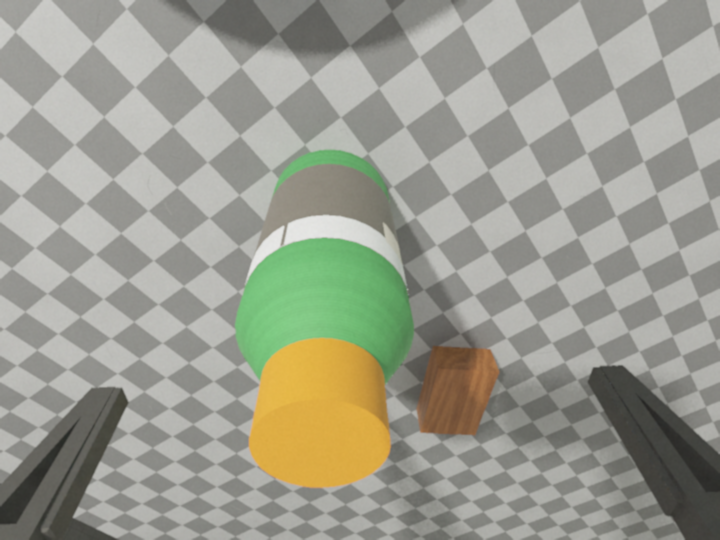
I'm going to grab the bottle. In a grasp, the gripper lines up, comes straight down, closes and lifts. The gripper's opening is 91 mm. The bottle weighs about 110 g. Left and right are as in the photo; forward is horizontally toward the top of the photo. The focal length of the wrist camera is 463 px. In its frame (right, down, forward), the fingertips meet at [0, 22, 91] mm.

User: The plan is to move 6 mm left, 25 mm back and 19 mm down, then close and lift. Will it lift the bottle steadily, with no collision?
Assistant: No.
